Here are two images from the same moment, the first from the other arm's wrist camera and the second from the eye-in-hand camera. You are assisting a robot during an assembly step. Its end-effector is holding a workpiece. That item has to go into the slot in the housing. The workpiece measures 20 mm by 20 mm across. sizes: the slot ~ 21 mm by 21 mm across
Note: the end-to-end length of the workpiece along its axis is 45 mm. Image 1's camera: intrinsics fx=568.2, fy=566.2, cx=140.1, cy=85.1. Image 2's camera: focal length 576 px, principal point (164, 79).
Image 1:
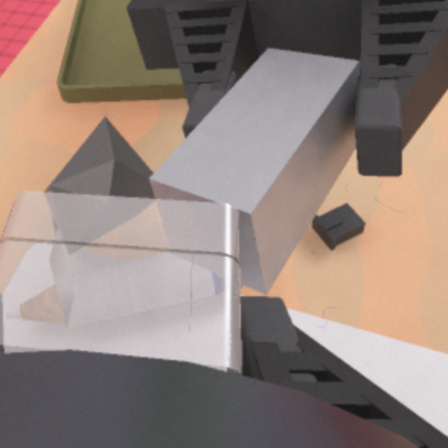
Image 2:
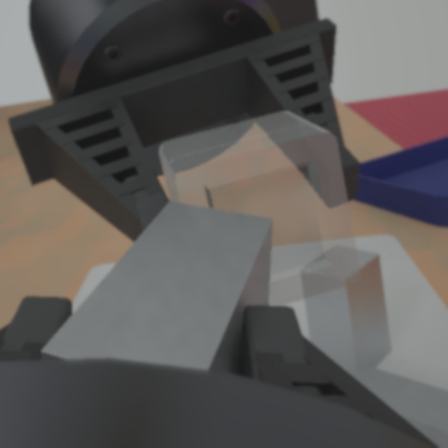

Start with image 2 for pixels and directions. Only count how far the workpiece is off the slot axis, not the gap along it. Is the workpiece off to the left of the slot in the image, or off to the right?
It's off to the left.
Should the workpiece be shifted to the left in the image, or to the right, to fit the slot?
It should be shifted to the right.
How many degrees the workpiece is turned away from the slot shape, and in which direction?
14° clockwise
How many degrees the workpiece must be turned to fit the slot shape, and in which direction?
14° counterclockwise
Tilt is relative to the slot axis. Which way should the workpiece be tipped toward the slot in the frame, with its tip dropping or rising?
dropping
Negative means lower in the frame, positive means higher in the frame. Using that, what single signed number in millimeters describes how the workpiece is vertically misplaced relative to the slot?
-2.6 mm
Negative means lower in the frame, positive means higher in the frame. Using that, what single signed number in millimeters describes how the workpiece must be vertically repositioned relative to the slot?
+2.6 mm
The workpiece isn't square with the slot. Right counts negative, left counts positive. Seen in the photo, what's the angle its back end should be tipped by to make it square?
-29°
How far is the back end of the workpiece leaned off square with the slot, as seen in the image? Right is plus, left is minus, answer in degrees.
-29°
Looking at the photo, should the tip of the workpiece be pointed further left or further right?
It should be pointed further left.
